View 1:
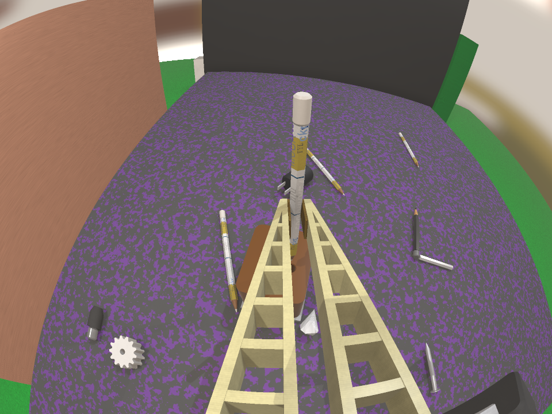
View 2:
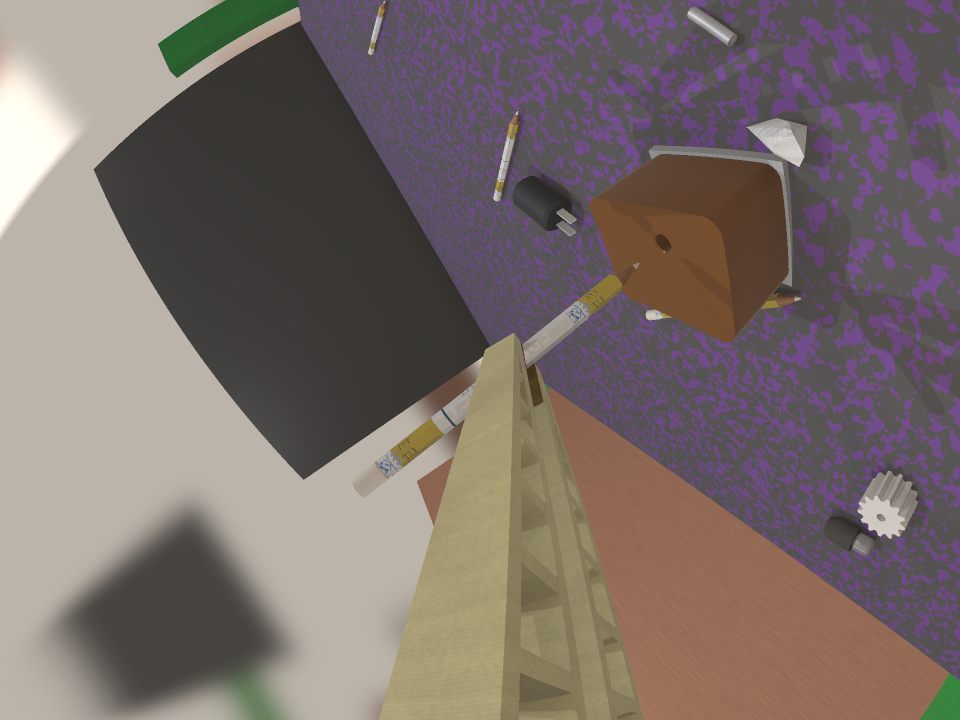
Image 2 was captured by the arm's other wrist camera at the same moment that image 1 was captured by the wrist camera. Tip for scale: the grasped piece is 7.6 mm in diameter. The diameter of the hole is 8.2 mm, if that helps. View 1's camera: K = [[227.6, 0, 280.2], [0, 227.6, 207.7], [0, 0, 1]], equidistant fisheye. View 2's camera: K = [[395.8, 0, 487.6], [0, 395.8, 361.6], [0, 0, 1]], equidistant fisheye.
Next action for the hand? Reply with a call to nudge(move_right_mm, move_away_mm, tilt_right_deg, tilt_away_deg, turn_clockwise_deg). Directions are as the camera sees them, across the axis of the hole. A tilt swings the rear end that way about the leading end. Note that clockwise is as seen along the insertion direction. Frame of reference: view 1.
nudge(0.0, 0.3, 0, 0, 0)
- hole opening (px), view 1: x=290, y=268
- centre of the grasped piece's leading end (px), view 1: x=291, y=260
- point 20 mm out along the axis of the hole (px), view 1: x=291, y=257
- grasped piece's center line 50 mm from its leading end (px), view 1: x=294, y=223
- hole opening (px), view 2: x=662, y=243
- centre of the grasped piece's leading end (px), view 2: x=638, y=263
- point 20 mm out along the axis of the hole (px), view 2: x=630, y=270
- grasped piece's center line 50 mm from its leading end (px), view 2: x=541, y=342
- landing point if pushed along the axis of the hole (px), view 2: x=662, y=243
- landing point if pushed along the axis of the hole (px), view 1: x=290, y=268
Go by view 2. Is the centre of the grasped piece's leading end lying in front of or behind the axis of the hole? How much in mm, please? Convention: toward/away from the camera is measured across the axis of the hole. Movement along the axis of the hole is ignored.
0 mm
